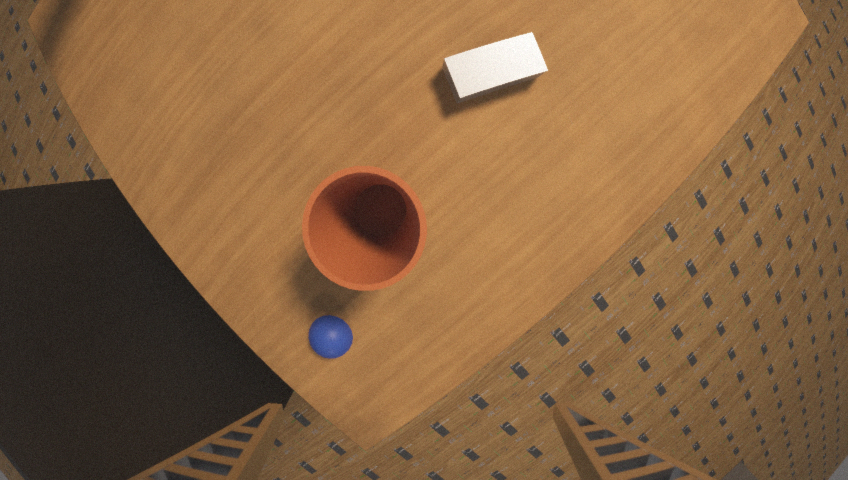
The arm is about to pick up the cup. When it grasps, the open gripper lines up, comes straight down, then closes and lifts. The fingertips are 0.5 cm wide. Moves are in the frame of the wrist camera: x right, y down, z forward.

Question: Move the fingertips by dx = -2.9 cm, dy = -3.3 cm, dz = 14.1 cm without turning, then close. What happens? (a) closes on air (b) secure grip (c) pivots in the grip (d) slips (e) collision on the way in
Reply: d

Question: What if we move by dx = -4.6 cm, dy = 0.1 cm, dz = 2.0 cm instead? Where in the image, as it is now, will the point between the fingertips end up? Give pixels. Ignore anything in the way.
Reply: [291, 388]

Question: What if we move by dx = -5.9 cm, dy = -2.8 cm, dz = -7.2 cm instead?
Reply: [26, 399]

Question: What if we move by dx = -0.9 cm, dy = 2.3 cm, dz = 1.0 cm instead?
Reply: [392, 464]

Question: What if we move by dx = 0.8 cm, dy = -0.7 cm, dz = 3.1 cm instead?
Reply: [441, 362]
